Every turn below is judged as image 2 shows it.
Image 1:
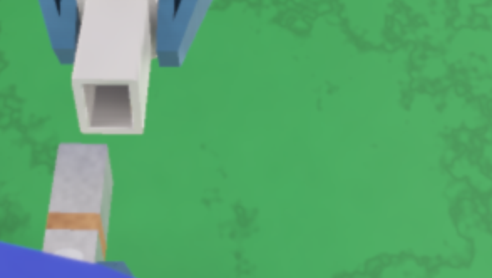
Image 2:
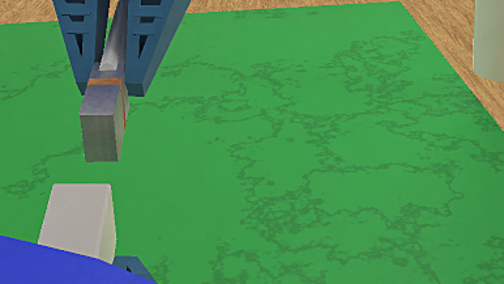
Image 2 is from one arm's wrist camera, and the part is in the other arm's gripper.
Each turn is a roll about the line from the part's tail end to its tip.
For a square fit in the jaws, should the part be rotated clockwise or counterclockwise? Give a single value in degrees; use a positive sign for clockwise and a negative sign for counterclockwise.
3
